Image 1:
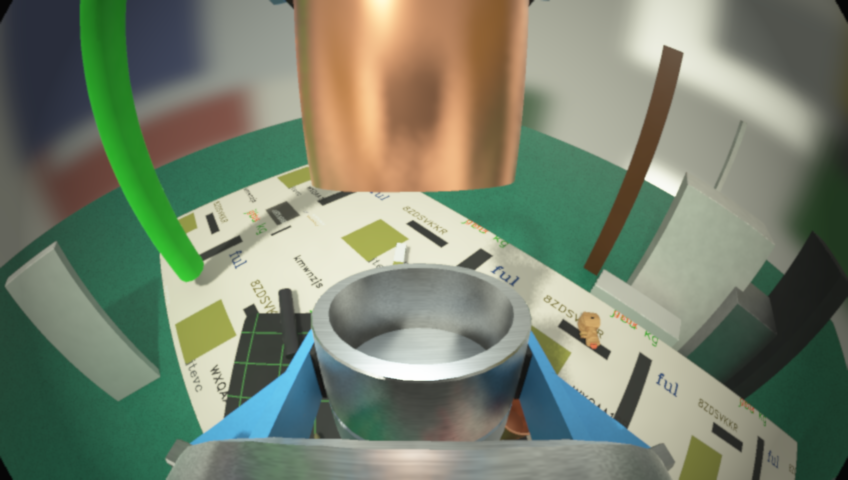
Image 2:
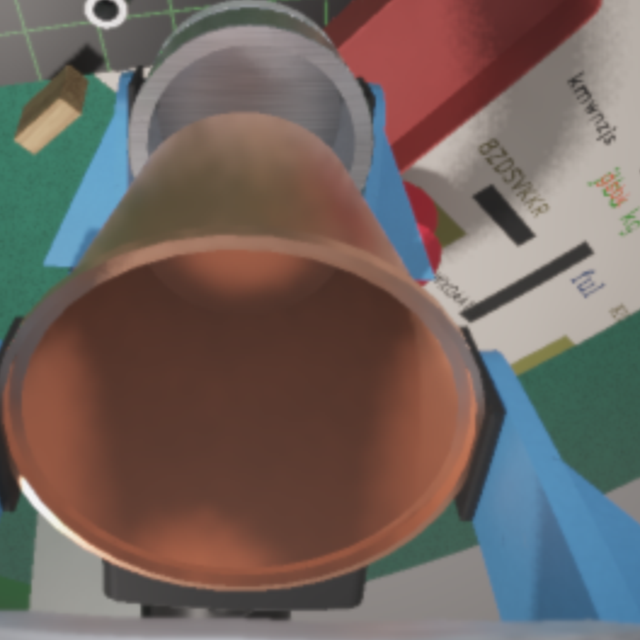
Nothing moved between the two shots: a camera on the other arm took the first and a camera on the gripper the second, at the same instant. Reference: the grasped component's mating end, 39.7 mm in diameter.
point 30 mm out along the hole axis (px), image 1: (422, 175)
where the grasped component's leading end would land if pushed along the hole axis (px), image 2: (242, 160)
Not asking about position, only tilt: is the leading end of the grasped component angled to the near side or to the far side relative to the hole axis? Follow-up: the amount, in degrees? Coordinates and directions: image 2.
near side, 1°
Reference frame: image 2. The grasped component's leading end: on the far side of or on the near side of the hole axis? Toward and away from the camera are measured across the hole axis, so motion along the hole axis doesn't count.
far side
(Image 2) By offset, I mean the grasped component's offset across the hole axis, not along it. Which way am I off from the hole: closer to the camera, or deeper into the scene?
Deeper into the scene.
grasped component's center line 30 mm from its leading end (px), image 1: (411, 31)
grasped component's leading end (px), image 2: (243, 221)
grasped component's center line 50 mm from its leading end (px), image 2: (239, 415)
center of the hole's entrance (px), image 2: (251, 147)
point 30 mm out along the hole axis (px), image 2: (255, 206)
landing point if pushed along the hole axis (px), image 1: (413, 309)
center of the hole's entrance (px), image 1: (421, 303)
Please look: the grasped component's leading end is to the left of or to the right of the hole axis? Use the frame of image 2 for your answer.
left
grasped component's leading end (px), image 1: (413, 176)
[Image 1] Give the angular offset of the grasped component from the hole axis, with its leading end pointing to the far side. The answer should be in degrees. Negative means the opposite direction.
1
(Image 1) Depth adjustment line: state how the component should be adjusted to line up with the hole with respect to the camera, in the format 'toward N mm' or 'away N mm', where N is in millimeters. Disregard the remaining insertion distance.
away 2.9 mm
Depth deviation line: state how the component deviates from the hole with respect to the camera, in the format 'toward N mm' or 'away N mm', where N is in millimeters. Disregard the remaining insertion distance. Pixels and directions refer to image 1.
toward 2.9 mm
